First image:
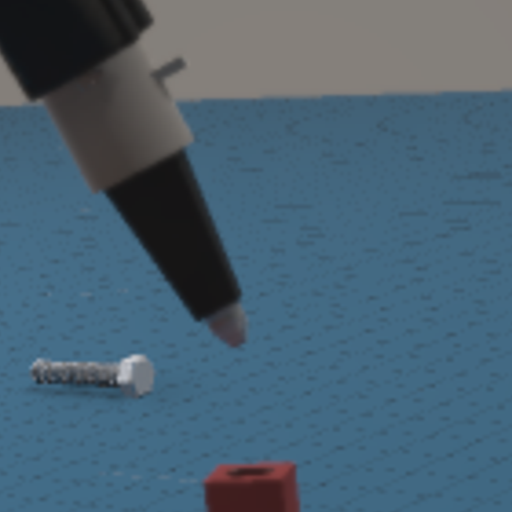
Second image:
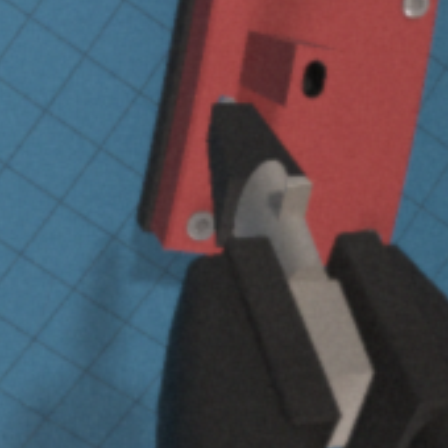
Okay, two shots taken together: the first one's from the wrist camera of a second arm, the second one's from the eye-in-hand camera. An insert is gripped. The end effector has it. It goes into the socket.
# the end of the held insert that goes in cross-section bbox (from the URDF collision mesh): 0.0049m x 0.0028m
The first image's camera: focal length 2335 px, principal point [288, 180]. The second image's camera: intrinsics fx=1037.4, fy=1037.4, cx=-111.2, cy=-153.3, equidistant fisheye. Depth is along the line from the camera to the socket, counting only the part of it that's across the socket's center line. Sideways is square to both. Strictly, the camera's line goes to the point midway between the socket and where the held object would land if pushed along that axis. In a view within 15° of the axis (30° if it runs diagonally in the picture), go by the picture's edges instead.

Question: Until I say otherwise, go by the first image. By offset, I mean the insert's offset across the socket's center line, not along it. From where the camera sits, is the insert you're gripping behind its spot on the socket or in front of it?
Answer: Behind
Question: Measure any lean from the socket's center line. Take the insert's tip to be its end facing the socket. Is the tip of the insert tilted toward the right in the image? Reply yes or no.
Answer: yes
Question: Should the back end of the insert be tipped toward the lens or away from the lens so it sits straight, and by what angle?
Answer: Toward the lens, 3°
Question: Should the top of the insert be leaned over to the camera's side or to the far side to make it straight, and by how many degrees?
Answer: To the camera's side, 3 degrees.
